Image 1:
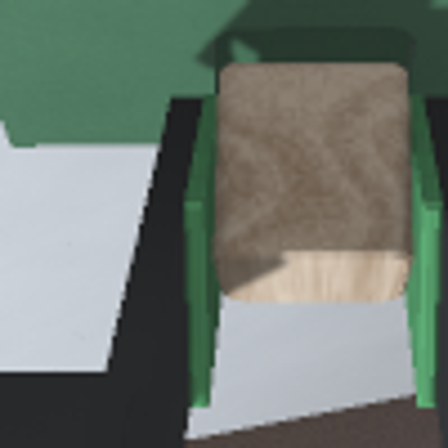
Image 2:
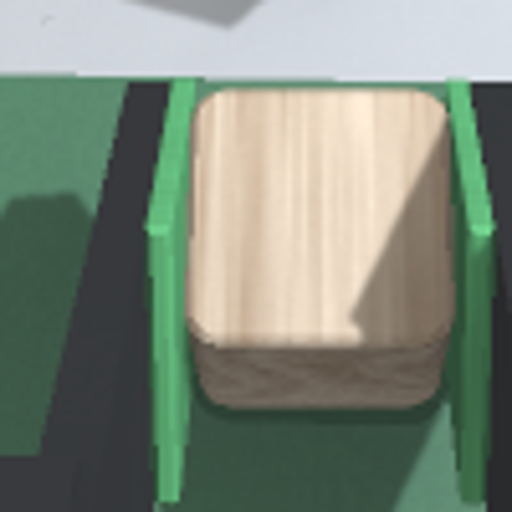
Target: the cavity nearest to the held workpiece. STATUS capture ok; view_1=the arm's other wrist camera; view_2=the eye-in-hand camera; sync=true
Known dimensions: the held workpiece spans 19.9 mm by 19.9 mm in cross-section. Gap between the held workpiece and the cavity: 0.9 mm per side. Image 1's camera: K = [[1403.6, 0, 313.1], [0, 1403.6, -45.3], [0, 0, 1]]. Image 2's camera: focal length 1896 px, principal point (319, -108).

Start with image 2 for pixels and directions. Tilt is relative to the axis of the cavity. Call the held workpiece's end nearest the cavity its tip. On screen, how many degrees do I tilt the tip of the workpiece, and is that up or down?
5°, up
